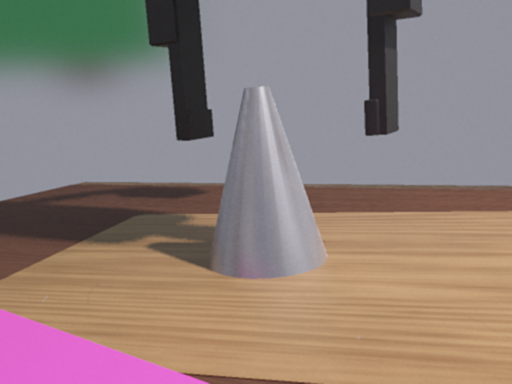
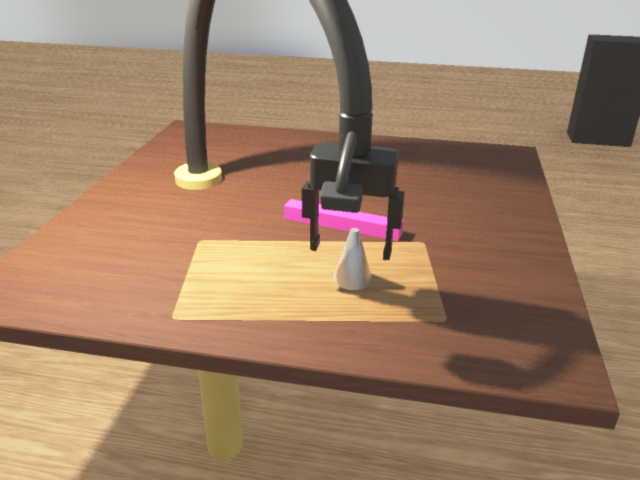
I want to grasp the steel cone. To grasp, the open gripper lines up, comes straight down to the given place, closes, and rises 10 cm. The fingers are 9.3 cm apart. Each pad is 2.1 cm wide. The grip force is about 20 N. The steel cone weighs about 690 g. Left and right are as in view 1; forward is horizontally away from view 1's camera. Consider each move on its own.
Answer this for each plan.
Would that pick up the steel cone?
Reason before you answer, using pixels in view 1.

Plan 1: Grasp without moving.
Open fingertips: (202, 138) and (372, 133)
Their height above the table: 5.8 cm
Way in: clear.
The fingers overlap it by 1.4 cm from their tips.
They meet a corner or a slope.
That's too steep for friction to hold.
Answer: No

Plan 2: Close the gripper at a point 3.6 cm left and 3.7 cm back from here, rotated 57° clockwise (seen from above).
Open fingertips: (202, 139) and (198, 157)
Their height above the table: 5.8 cm
Way in: clear.
Between the pads: nothing. They close 0.4 cm to the side of it.
Answer: No
